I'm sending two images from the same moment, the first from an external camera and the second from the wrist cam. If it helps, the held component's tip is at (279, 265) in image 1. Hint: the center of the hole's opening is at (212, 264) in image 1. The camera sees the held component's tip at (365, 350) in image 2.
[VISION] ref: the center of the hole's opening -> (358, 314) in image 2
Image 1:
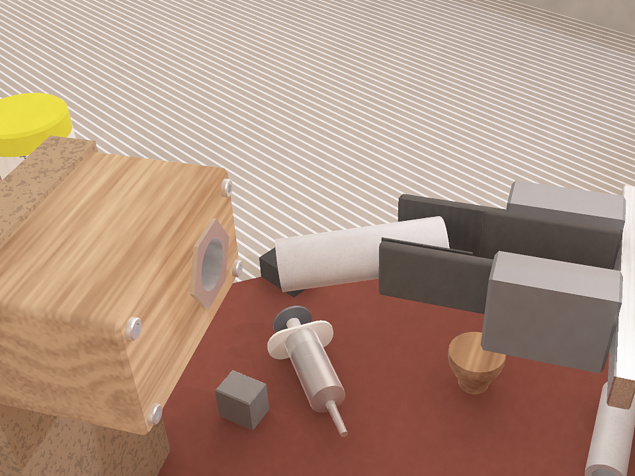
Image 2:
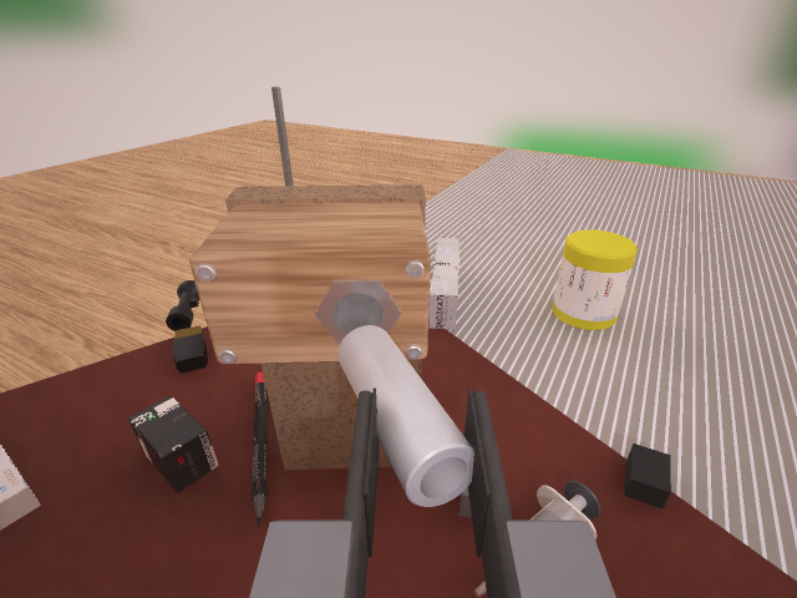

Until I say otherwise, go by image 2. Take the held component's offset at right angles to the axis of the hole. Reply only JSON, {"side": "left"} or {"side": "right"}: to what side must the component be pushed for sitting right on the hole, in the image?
{"side": "left"}
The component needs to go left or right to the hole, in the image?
Left
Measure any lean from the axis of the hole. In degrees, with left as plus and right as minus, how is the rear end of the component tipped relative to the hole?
-19.8°
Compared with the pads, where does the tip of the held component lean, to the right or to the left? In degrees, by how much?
22.7° left
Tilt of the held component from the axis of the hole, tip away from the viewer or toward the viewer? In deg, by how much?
7.1° away
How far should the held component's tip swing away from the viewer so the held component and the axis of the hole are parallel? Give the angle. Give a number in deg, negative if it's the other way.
-7.1
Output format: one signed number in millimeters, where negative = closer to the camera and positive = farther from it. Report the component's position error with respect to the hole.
-1.5
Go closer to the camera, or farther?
Farther.
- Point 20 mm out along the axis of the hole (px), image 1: (269, 273)
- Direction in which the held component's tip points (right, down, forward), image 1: [-0.99, 0.14, 0.01]
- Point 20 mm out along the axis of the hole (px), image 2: (355, 348)
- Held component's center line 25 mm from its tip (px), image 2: (394, 396)
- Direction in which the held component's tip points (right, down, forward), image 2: [-0.39, -0.43, 0.82]
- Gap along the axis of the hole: 22.3 mm
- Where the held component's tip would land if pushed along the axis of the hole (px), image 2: (367, 311)
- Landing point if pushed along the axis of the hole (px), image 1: (215, 255)
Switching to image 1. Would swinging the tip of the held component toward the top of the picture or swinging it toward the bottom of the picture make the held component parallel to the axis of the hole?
Up
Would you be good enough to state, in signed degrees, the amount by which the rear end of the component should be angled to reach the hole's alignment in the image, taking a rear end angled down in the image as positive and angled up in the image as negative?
+16.8°
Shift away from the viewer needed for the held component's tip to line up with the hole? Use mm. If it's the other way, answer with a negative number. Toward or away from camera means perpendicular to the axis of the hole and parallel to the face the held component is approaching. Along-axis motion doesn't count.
-1.7
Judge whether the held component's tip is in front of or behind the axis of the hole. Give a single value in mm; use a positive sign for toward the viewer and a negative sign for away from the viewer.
-1.7
